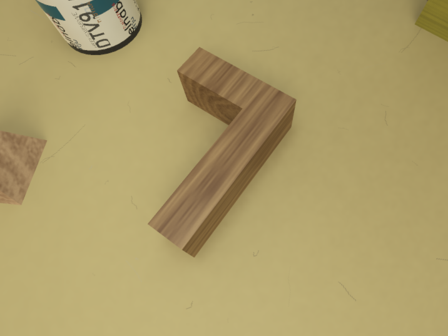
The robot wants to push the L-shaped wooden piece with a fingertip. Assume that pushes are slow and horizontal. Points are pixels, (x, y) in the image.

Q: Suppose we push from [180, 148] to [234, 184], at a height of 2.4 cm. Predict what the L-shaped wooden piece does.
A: It slides, and turns counterclockwise by about 30° (seen from above).
